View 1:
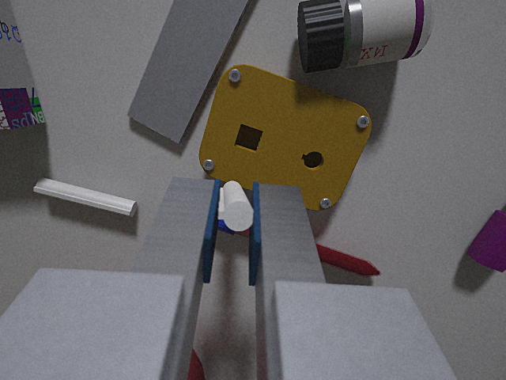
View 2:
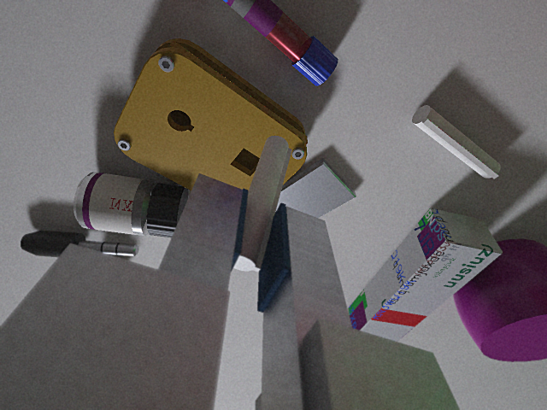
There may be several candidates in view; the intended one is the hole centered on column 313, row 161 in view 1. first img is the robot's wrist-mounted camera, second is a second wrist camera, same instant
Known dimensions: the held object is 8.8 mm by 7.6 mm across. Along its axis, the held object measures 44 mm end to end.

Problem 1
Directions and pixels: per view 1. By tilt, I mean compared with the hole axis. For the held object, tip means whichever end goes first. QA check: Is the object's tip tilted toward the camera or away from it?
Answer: The tip is tilted 11° away from the camera.
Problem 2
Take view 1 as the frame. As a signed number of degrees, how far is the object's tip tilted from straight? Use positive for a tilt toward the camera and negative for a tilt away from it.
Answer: -11°
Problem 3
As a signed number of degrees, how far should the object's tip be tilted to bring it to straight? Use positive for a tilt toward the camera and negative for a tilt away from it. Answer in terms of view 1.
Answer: +11°
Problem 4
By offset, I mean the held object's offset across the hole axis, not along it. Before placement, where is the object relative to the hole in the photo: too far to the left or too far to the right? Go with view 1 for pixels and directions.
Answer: It's too far to the left.
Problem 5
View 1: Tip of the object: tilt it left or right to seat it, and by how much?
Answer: Right by 9°
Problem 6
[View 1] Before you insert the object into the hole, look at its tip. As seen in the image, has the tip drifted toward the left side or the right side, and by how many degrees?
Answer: The left side, 9 degrees
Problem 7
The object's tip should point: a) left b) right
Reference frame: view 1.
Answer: b
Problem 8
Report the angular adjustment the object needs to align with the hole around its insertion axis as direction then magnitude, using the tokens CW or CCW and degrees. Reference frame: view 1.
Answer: CW 14
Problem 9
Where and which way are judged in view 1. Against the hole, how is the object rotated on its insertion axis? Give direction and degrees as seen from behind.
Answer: Anticlockwise 14°
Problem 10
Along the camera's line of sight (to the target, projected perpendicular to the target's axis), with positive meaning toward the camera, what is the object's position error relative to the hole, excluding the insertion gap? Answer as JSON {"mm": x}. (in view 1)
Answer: {"mm": -4}
